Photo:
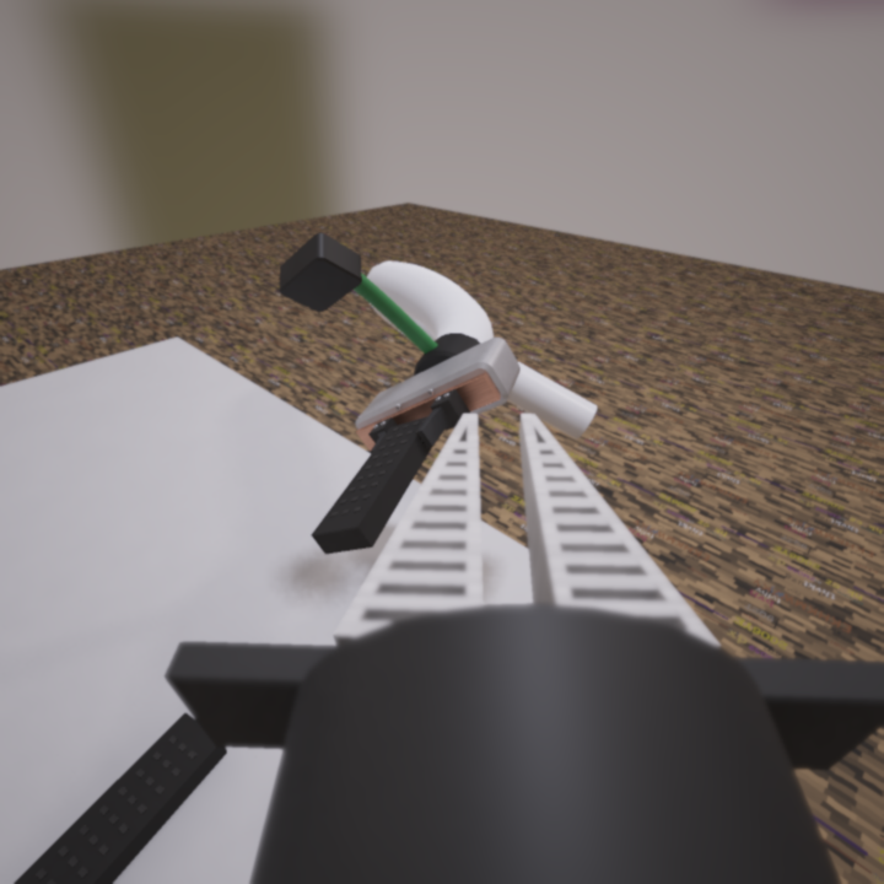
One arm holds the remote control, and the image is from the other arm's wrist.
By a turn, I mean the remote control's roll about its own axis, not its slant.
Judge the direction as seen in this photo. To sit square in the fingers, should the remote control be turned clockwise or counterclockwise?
Counterclockwise
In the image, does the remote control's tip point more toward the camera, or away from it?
Toward
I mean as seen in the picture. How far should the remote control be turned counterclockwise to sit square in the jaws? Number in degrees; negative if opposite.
6
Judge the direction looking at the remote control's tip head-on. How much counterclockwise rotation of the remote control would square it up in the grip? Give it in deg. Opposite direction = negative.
6
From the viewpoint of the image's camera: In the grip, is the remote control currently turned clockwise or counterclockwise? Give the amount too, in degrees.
Clockwise, 6°
